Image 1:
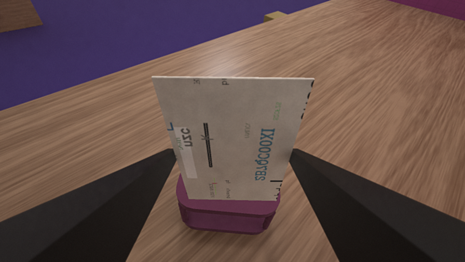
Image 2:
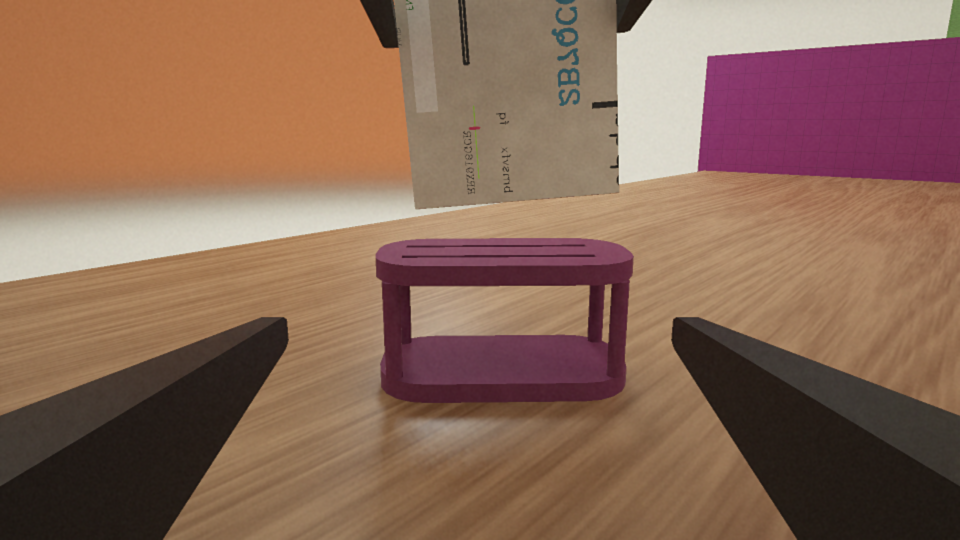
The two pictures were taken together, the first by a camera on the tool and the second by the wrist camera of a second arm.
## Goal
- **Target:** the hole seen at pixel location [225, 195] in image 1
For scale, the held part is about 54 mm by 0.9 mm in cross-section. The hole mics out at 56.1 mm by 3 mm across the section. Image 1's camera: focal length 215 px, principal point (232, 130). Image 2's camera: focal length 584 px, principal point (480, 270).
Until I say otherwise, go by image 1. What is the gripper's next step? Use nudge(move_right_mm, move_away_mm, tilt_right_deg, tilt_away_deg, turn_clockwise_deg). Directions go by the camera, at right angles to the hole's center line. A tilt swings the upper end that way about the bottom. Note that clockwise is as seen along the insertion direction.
nudge(-4.8, 11.0, 4, 0, 2)

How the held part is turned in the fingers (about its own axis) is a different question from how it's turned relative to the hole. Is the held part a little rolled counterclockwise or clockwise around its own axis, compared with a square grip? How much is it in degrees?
clockwise, 1°
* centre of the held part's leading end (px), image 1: (232, 199)
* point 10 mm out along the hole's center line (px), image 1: (226, 188)
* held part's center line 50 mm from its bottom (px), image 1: (232, 147)
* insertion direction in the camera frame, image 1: [-0.07, 0.69, 0.72]
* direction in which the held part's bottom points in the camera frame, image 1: [0.00, 0.70, 0.72]
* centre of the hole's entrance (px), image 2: (498, 256)
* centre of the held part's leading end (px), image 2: (517, 201)
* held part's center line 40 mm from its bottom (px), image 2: (508, 39)
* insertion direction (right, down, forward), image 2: [0.00, 0.97, 0.24]
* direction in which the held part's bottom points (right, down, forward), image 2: [0.07, 0.97, 0.24]
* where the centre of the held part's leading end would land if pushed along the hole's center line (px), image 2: (516, 265)
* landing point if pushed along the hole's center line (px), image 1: (230, 211)
